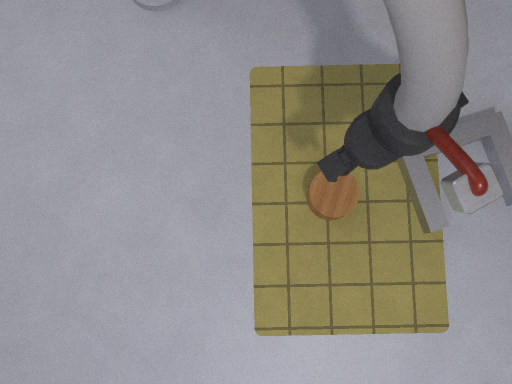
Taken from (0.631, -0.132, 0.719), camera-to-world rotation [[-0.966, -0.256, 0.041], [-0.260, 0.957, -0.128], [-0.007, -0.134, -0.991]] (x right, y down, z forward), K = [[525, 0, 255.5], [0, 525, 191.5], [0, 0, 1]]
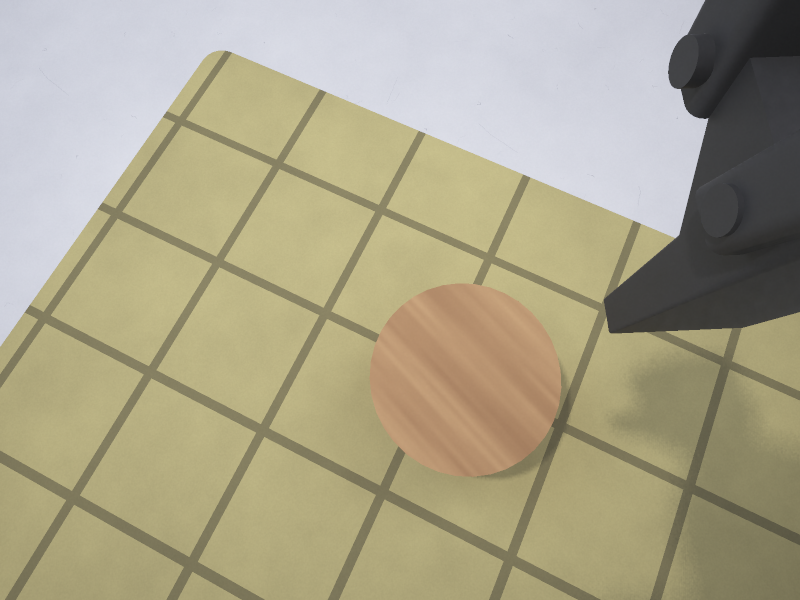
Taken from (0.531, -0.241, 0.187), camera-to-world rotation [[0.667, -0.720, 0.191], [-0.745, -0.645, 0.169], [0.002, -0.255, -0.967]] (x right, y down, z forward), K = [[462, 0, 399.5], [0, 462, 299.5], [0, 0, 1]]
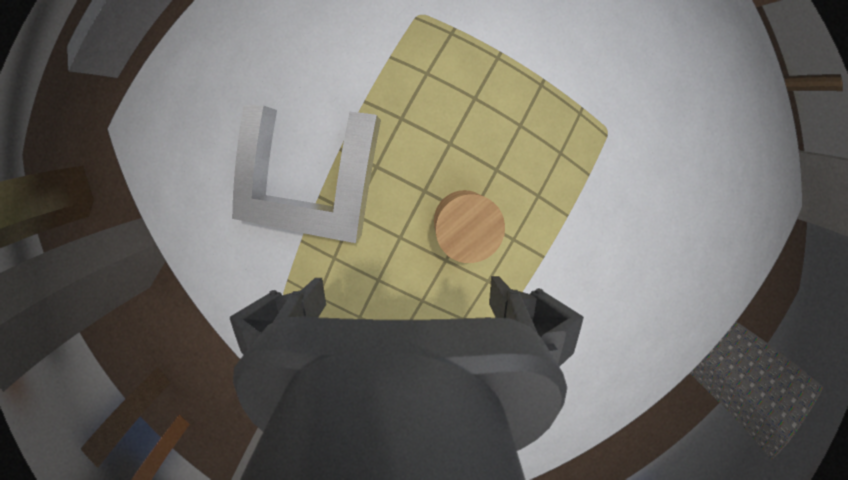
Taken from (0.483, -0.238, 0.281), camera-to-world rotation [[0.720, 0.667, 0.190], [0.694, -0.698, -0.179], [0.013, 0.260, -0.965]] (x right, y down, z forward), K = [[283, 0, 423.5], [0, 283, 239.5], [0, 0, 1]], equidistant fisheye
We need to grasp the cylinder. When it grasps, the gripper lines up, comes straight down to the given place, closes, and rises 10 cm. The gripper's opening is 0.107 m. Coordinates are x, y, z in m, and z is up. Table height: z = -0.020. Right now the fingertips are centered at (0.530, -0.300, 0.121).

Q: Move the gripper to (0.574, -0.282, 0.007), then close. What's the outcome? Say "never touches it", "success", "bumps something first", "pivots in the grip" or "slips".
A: slips

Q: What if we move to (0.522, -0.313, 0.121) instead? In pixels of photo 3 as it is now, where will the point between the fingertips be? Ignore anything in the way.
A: (383, 297)

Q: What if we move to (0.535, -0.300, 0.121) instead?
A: (411, 297)

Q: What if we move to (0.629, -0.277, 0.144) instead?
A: (536, 371)
